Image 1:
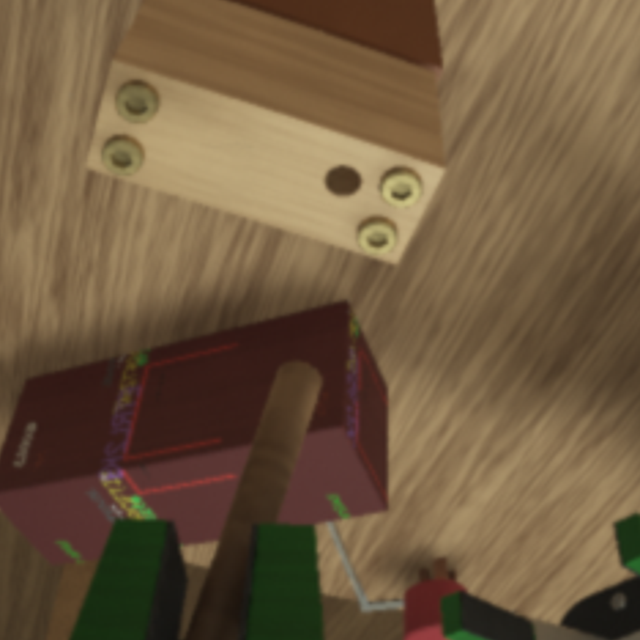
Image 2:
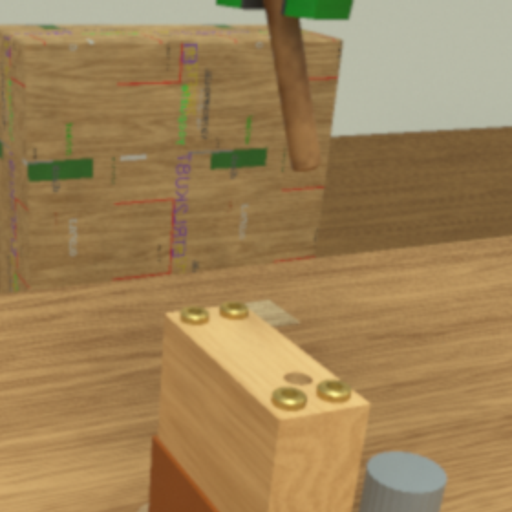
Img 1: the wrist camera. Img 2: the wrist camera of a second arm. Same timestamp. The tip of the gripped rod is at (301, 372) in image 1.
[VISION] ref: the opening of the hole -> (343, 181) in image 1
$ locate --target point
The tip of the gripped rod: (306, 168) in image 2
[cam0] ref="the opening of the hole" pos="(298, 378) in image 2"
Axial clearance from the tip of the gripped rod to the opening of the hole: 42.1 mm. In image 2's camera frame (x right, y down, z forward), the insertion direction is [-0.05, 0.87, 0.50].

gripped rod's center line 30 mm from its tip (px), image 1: (228, 588)
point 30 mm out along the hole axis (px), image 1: (335, 305)
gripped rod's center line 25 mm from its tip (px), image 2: (284, 25)
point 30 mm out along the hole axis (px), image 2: (316, 236)
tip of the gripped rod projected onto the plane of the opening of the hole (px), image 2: (281, 373)
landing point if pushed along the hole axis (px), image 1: (318, 184)

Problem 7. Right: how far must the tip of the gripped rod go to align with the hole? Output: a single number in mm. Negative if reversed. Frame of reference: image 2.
+3.5

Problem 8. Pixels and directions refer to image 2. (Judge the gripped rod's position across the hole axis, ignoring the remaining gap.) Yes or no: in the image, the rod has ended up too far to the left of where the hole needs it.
Yes

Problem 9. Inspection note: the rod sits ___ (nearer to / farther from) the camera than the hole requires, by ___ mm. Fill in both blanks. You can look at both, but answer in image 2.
Farther from, 1.8 mm

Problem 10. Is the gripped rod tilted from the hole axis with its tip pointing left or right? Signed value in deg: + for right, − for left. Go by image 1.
+12

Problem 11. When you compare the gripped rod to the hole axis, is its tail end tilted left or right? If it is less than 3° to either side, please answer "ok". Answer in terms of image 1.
left
